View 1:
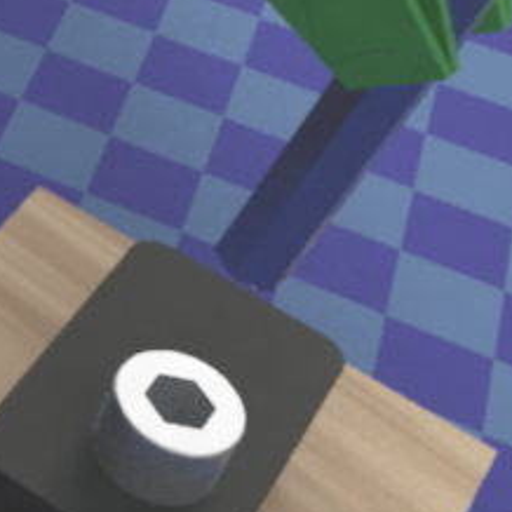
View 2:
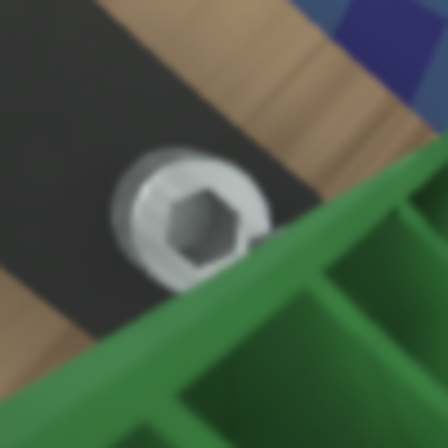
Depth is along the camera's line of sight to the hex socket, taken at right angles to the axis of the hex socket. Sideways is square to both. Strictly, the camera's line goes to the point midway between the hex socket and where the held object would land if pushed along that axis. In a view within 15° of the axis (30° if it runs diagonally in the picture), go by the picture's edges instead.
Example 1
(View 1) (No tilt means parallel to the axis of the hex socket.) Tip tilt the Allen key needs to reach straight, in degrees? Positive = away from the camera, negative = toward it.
+7.3°
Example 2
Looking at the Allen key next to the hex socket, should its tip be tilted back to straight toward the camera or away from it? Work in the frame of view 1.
Its tip should be tilted back away from the camera.
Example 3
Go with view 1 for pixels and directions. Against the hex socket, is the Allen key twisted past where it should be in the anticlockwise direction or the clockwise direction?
clockwise
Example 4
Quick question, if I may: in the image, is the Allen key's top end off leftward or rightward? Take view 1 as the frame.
It is off 6.8° rightward.
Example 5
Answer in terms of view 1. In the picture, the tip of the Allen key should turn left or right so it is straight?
right
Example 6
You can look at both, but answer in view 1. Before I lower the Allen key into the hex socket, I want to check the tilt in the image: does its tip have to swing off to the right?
Yes
